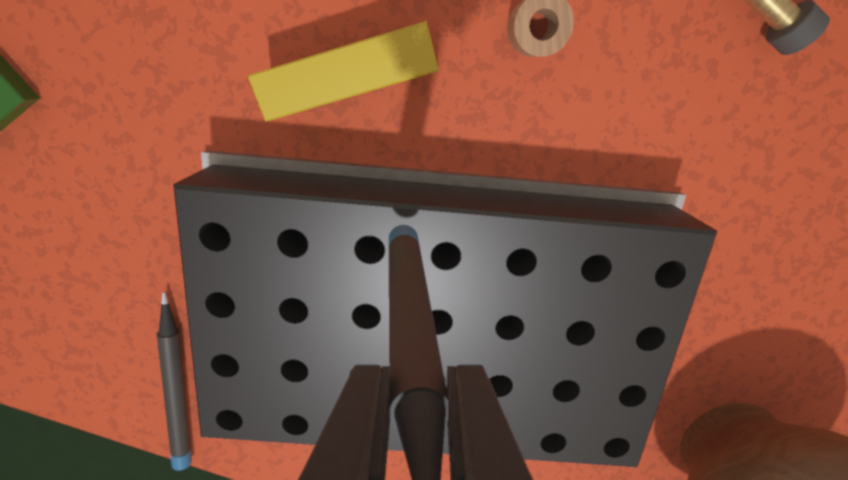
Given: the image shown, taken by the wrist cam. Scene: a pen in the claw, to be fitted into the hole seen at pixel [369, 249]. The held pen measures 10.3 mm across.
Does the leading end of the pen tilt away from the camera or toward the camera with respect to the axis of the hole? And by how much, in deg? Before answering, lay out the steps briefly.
If it were straight, the pen would be seen about 21° from end-on
It's seen about 20° from end-on
Its back end leans 21 - 20 = 1° toward the camera, so its leading end points away from the camera
Answer: 1° away

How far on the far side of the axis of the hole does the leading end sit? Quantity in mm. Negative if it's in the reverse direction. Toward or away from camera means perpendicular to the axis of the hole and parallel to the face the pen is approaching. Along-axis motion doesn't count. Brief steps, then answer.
Leading end at x=403, y=237, hole at x=369, y=249
Gap along the axis ≈ 14.0 mm
Pushed straight in, it lands at x=404, y=224
Its miss has a component of 32.3 px toward the camera
Scale that way ≈ 2.48 px/mm
Offset = 32.3 / 2.48 = 13.0 mm
Answer: -13.0

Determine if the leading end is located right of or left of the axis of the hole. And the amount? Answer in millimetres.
10.9 mm right

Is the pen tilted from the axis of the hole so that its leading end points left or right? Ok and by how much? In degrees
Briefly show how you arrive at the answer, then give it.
Leading end at x=403, y=237
50 mm back along its center line: x=409, y=307
If it were straight, that would be at x=394, y=311
The difference has a component of 14.3 px right
At about 4.11 px/mm, that's 14.3 / 4.11 = 3.5 mm
Its back end leans asin(3.5 / 50) = 4° that way, so its leading end points left
Answer: 4° left

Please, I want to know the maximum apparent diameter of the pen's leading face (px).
24

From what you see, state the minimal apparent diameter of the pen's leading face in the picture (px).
22

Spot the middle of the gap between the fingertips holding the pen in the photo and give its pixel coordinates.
x=418, y=384

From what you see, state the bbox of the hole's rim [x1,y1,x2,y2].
[354, 235, 385, 264]

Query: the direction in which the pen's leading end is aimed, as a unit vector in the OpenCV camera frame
[-0.07, -0.34, 0.94]

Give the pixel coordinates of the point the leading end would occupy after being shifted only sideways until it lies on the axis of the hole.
x=365, y=265
